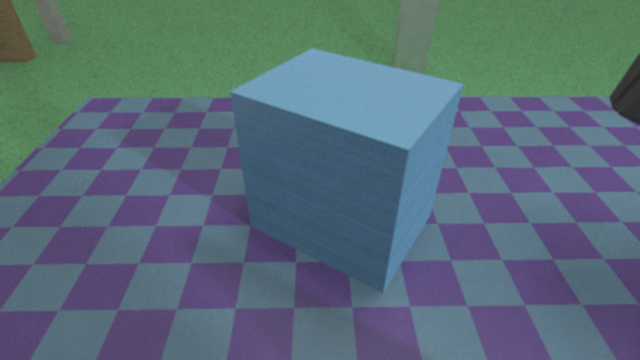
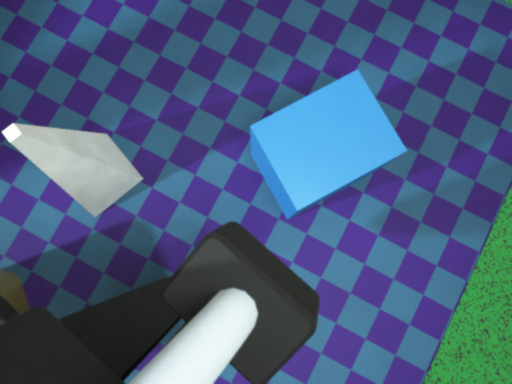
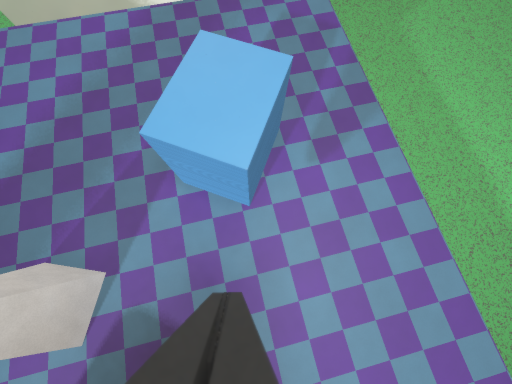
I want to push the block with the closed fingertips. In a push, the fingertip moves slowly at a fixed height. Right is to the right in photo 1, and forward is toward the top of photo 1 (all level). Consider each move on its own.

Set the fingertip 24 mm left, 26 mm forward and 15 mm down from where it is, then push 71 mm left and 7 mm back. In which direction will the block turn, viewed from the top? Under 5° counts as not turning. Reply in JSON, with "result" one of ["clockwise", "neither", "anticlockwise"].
{"result": "neither"}

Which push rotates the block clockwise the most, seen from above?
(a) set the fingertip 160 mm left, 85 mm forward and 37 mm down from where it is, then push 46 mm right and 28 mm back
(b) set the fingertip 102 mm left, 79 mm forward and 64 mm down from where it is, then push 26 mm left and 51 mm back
(a)

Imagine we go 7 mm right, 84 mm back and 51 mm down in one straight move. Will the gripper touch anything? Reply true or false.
false

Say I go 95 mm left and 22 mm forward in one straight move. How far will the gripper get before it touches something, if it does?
About 58 mm
